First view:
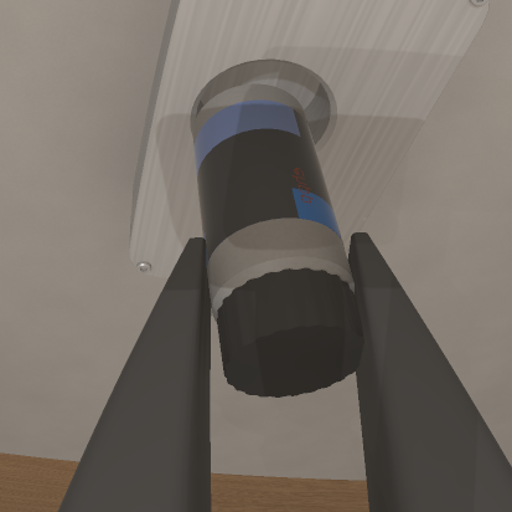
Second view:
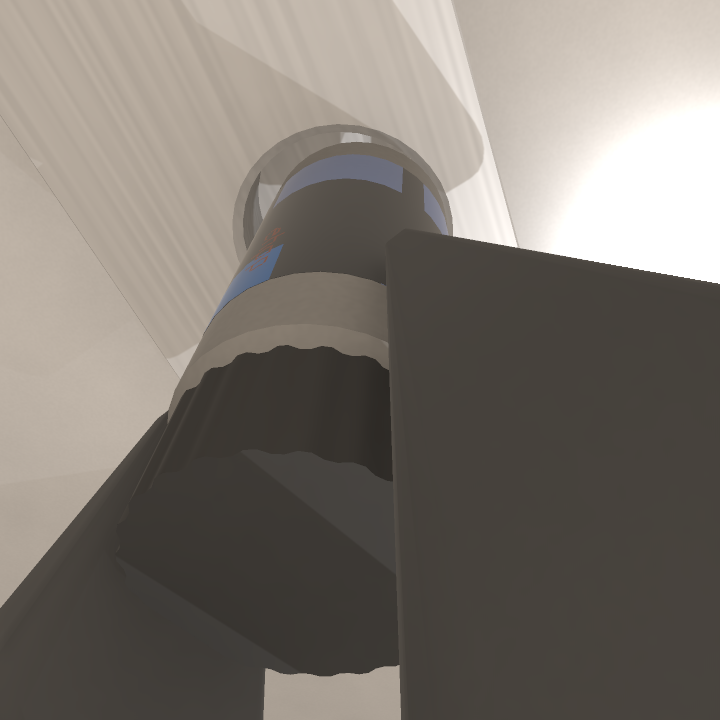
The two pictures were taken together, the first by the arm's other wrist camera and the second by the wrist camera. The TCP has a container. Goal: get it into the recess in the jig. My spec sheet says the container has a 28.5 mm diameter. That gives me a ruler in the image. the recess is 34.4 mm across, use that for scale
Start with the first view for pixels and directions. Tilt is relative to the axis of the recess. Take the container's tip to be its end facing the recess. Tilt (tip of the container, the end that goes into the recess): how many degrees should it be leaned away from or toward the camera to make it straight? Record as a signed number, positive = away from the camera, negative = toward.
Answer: 1.5°

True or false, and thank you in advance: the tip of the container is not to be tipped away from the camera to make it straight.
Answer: False

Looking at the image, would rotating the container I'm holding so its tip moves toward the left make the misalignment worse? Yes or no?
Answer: Yes

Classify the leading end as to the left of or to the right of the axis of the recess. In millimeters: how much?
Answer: 4 mm left

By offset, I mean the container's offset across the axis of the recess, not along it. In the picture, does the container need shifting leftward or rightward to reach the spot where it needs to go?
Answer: It needs shifting rightward.

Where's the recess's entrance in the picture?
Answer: [264, 121]

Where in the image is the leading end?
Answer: [248, 125]

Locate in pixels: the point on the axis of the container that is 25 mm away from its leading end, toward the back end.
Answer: [262, 194]

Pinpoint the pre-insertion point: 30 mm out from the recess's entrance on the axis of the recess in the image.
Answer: [275, 204]

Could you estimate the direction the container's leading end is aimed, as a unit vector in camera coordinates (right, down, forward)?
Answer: [-0.19, -0.85, 0.49]

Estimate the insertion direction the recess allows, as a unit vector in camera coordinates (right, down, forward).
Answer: [-0.14, -0.84, 0.52]

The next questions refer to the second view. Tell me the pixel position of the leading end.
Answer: [359, 225]

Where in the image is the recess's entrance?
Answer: [342, 238]

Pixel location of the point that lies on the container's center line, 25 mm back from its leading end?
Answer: [346, 299]

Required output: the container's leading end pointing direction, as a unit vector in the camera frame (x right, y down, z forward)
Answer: [0.07, -0.57, 0.82]

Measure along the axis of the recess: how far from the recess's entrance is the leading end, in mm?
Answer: 1 mm

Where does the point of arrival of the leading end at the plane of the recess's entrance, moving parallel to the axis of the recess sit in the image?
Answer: [359, 224]

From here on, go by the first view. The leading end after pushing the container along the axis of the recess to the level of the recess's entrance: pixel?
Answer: [248, 122]

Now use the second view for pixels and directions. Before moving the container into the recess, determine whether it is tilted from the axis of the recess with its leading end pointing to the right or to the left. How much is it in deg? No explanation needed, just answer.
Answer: 3.1 degrees right

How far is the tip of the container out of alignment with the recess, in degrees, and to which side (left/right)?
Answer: 3.1 degrees, right
